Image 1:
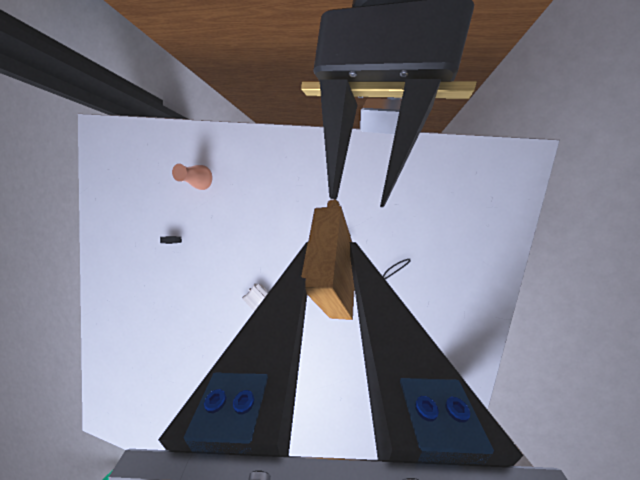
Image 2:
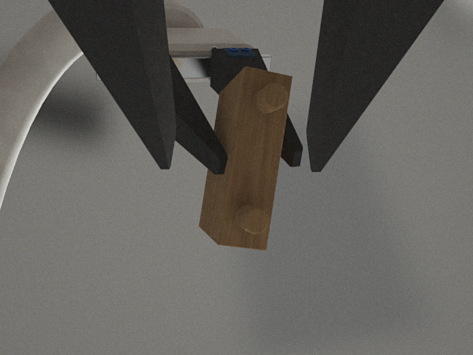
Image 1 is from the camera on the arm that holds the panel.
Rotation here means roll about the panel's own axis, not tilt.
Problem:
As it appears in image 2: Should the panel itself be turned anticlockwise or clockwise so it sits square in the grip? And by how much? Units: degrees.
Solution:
14.4 deg anticlockwise
